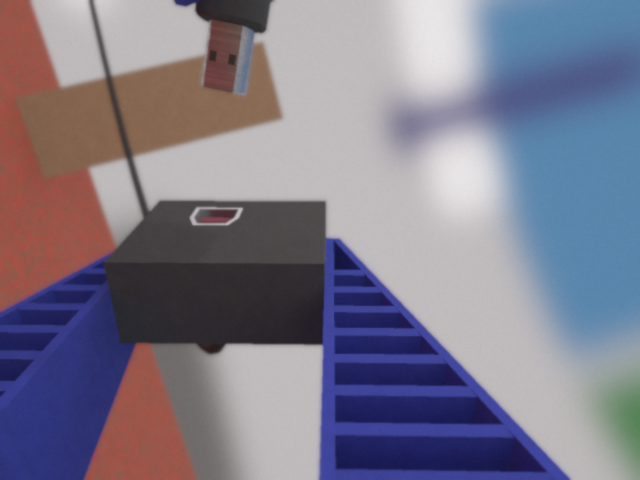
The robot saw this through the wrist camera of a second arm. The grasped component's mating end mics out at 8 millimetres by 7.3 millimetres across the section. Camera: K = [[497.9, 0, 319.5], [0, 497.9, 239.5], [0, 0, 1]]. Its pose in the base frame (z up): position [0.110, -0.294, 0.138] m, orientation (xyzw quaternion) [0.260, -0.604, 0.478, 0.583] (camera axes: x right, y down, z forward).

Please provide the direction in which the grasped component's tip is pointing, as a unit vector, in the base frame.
[-0.90, 0.13, -0.41]

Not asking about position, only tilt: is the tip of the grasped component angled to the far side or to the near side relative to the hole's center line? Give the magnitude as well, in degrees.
8° to the near side

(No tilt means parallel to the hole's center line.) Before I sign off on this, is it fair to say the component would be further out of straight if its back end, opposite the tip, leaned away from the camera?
Yes

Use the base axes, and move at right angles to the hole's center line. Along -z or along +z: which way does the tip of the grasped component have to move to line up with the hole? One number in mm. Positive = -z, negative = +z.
4

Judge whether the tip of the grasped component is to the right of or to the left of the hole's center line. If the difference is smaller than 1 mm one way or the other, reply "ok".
right

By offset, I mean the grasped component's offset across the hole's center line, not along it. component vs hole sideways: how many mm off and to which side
4 mm, right

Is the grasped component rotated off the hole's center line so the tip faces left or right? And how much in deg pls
13° left

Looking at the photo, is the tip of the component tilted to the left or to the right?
To the left.
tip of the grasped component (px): [222, 90]
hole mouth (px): [215, 216]
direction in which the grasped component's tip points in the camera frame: [-0.19, 0.95, 0.24]
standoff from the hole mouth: 26 mm
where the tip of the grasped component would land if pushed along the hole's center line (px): [232, 216]
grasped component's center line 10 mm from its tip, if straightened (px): [217, 34]
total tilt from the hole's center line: 15°
